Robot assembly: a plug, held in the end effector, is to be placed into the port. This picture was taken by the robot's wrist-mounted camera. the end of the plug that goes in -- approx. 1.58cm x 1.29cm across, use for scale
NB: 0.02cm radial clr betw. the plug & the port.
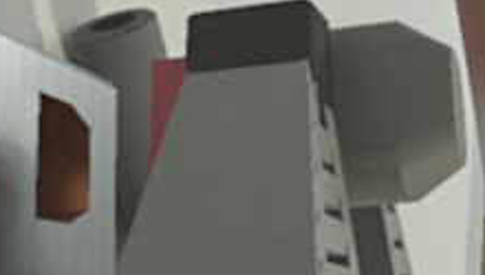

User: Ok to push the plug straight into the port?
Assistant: No. Turn the plug 2° counterclockwise, as seen from its tail end. Shift the plug 2.5 mm down in the image and 2.2 mm closer to the camera. Then slide it straight in.
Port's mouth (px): [64, 161]
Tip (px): [171, 134]
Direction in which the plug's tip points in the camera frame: [-0.93, 0.12, 0.34]
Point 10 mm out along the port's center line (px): [132, 157]
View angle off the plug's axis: 65°
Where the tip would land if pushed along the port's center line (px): [71, 142]
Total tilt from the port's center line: 0°
